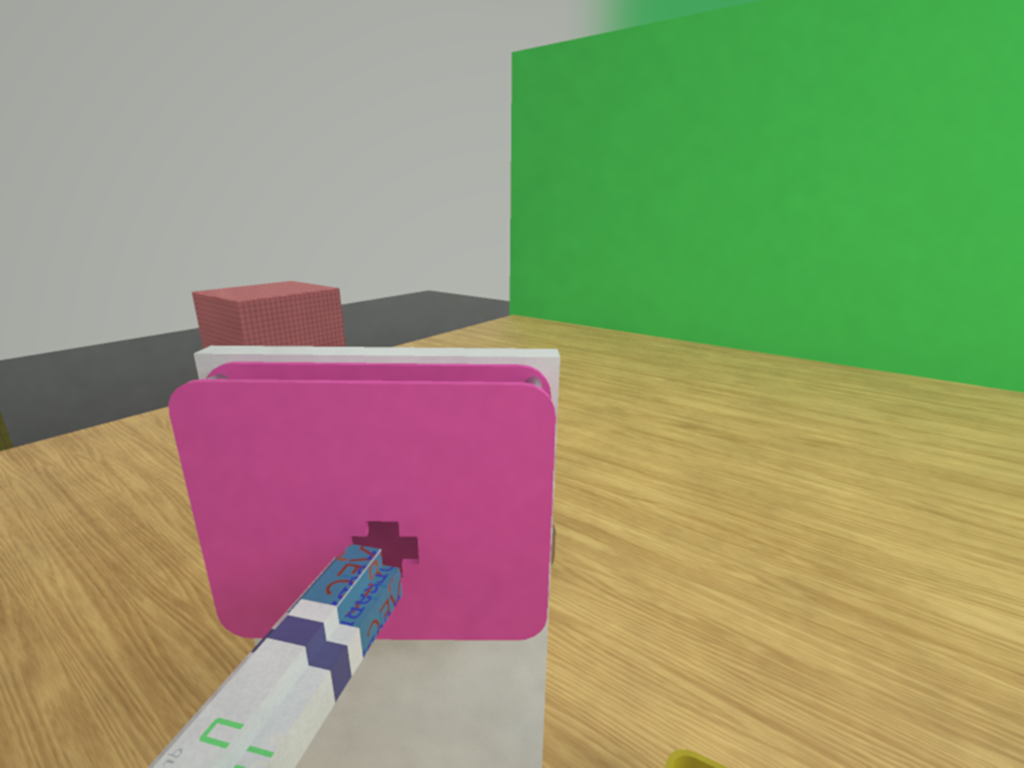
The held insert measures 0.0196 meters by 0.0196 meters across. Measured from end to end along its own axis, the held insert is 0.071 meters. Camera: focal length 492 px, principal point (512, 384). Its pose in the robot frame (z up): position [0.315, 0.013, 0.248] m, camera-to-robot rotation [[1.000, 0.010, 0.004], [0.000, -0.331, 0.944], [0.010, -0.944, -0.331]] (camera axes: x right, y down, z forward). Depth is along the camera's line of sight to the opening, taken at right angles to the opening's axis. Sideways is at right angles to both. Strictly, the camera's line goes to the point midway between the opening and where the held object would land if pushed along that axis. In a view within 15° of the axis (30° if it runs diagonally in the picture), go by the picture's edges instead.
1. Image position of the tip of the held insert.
(368, 576)
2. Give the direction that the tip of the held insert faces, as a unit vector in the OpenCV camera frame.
[0.24, -0.32, 0.92]
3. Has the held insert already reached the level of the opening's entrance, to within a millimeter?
No
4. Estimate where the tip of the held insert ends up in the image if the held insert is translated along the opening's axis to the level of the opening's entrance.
(376, 555)
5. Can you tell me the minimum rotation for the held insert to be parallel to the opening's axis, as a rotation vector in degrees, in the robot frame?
[0, 0, 14]
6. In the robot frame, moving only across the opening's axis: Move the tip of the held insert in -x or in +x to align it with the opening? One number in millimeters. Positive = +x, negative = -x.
2.4
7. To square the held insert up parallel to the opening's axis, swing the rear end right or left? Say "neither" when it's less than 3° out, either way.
Right
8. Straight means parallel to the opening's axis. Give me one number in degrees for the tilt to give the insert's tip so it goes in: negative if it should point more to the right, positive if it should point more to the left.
+13°
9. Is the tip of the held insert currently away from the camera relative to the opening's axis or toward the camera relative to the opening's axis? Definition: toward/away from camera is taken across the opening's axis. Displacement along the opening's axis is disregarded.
Away
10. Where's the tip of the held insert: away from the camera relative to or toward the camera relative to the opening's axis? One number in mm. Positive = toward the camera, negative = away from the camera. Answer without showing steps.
-2.6
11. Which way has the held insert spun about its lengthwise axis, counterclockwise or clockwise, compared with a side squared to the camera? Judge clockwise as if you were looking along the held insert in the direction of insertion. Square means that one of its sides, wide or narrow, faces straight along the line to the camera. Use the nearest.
Counterclockwise
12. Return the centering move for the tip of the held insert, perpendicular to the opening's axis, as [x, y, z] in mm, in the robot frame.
[2.4, 0.0, 1.8]
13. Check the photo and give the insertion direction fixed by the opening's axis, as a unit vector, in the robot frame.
[0.00, 1.00, 0.00]
